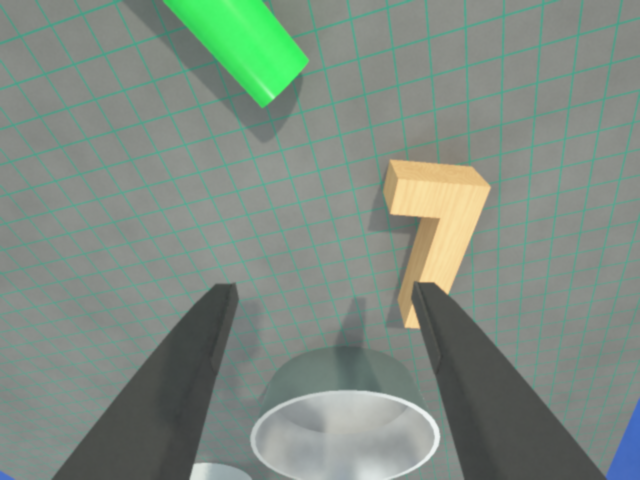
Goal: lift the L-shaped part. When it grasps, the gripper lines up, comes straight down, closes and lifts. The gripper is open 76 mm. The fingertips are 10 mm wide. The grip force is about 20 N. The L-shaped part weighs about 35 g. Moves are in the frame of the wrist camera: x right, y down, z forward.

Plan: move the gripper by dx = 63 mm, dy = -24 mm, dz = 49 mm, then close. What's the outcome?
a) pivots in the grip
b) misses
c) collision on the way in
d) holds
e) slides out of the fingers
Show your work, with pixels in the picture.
Open fingertips: (367, 237) and (499, 236)
Their height above the table: 9 mm
Way in: clear.
The fingers overlap it by 16 mm from their tips.
Width at the pads: 19 mm
Once gripped, the pads press on it head-on.
Weight: about 35 g
Center of mass: (431, 241), 5 mm horizontally from the middle of where it's gripped
The pads can hold that.
Answer: d

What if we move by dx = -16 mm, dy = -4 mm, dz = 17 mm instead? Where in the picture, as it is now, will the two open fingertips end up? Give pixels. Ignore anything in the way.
(212, 277) and (369, 276)

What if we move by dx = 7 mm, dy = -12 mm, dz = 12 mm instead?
(257, 261) and (419, 260)

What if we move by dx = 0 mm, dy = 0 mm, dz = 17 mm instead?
(246, 285) and (402, 284)

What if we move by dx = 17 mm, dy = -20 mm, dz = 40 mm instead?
(286, 244) and (424, 243)

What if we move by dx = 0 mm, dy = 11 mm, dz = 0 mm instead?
(237, 315) and (412, 313)

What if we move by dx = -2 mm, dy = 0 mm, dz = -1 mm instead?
(233, 291) and (409, 289)

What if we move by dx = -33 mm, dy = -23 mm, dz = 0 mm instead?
(161, 239) and (335, 237)
